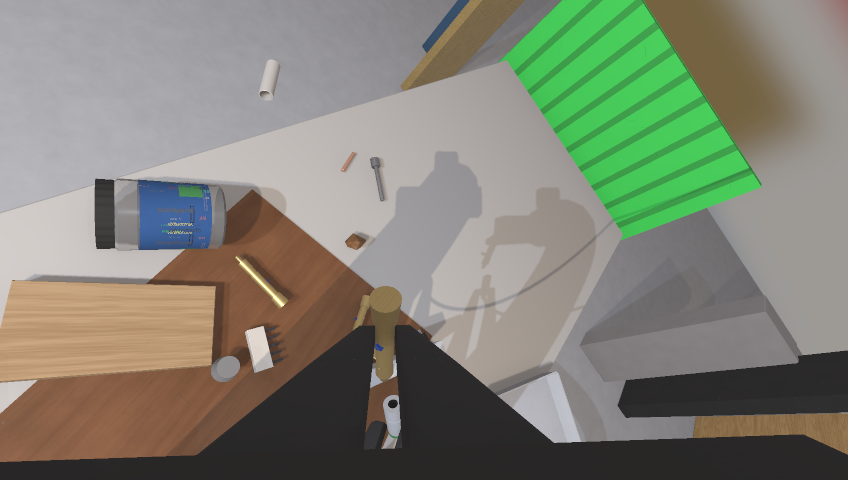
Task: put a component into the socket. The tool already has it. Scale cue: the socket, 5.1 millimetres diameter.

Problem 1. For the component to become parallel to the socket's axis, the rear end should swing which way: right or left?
left

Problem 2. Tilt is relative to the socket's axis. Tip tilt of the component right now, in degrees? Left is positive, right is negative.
+5°

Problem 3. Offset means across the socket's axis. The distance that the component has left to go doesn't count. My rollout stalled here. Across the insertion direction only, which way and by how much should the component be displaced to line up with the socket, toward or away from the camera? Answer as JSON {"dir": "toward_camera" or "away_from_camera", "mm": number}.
{"dir": "toward_camera", "mm": 10.2}

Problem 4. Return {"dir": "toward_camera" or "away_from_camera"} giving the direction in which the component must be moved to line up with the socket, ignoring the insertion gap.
{"dir": "toward_camera"}

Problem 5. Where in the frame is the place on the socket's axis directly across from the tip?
(391, 393)

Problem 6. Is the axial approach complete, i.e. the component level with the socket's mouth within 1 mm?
no

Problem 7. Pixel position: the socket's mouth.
(392, 403)

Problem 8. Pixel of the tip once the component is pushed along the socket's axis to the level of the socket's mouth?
(386, 387)

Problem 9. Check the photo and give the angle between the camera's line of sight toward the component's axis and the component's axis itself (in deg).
25

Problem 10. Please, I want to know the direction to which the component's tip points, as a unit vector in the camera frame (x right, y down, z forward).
[-0.08, 0.70, 0.71]

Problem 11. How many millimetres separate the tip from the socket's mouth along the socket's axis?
8.5 mm

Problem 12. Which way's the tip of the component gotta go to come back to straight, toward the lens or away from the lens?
Toward

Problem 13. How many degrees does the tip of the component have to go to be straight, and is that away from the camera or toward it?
13°, toward the camera

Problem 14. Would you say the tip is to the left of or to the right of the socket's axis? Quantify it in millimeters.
1.9 mm left

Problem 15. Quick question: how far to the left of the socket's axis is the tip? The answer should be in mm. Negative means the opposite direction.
1.9

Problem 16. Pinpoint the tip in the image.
(384, 377)
